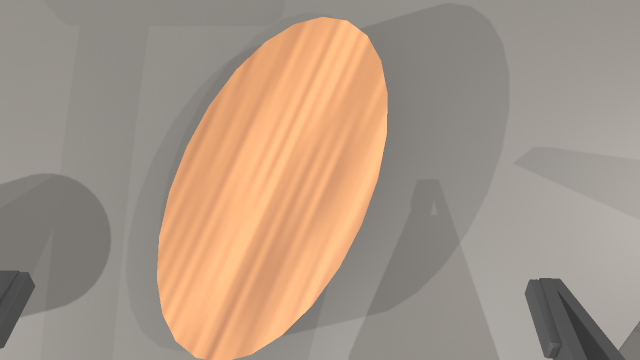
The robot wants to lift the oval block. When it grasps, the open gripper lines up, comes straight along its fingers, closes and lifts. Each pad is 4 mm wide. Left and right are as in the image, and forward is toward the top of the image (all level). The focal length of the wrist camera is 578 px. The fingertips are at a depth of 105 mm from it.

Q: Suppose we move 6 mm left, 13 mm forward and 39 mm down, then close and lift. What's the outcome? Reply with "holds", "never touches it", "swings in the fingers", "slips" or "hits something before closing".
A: slips

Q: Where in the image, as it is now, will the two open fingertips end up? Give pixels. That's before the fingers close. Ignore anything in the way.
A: [90, 215] and [448, 219]

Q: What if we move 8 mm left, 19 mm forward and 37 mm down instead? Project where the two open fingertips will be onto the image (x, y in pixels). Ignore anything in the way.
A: [82, 191] and [441, 195]

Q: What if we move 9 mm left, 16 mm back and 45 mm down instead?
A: [87, 327] and [435, 333]
